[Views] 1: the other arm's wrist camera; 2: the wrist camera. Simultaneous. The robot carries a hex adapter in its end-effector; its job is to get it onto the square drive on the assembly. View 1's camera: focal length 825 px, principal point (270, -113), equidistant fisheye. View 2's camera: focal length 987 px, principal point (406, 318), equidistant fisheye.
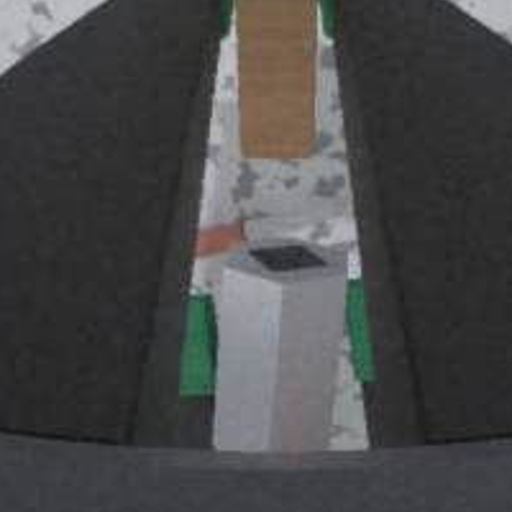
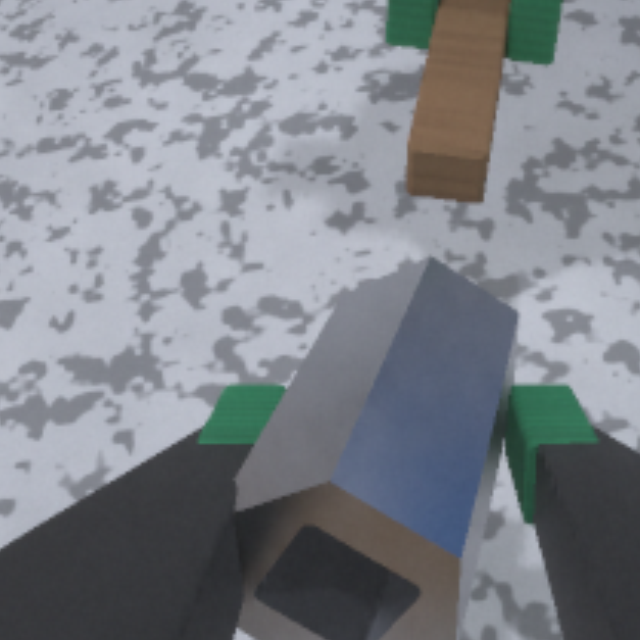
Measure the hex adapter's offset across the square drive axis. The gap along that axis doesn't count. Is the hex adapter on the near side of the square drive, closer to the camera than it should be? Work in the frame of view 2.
Yes

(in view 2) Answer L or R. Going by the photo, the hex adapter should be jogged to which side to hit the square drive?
L

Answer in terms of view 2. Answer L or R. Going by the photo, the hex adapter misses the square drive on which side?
R

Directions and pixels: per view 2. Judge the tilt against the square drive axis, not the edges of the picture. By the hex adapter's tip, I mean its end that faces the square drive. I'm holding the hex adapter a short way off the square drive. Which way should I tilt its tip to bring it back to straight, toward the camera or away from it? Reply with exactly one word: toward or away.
toward

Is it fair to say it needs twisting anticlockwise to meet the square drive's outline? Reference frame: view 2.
Yes

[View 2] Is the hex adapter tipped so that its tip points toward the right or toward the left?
Its tip points toward the right.

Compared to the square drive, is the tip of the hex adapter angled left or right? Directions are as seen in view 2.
Right.
